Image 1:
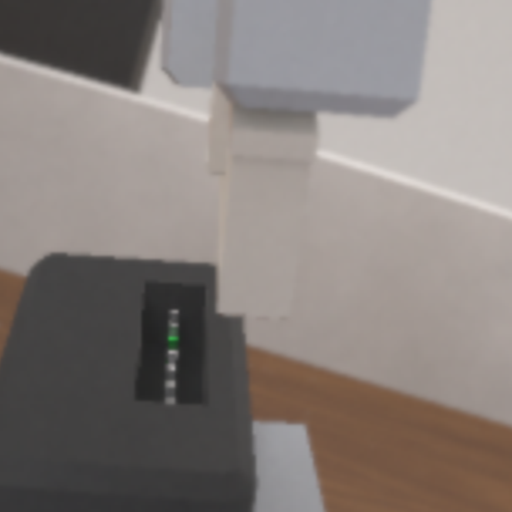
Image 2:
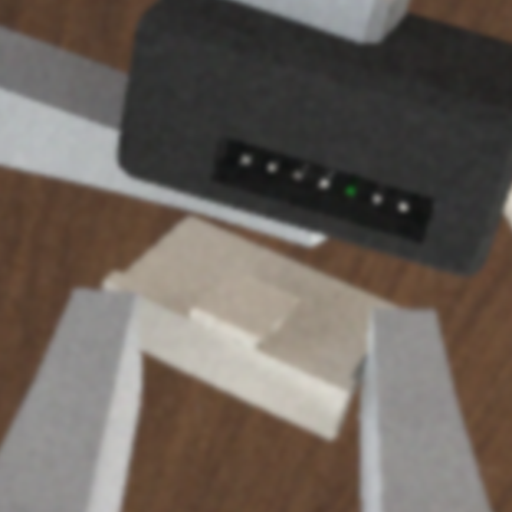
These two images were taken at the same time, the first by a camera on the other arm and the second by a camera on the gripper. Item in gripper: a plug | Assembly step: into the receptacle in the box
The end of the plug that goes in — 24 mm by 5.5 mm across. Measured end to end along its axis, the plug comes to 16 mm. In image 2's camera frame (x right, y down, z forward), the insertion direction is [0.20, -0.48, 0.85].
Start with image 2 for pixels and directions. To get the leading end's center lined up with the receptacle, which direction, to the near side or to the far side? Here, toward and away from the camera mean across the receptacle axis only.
Near side

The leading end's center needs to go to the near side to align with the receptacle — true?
Yes

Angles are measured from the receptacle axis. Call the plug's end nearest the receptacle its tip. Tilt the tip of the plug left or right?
Left

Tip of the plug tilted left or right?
Right

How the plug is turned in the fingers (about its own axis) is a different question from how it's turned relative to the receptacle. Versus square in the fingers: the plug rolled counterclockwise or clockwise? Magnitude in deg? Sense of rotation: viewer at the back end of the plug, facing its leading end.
Clockwise, 10 degrees
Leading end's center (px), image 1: [251, 236]
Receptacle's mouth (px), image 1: [173, 337]
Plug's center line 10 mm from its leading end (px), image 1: [262, 129]
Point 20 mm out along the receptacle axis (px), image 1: [191, 112]
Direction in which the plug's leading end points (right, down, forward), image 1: [-0.07, 0.81, 0.58]
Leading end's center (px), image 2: [287, 280]
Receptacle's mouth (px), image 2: [321, 189]
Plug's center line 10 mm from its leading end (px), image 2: [245, 327]
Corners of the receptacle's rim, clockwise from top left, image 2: [219, 134], [437, 199], [422, 244], [209, 180]
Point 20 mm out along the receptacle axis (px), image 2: [279, 289]
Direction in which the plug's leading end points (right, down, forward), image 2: [0.39, -0.41, 0.82]
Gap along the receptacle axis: 9.9 mm
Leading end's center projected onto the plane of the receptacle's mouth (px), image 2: [307, 232]
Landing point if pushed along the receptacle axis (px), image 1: [240, 343]
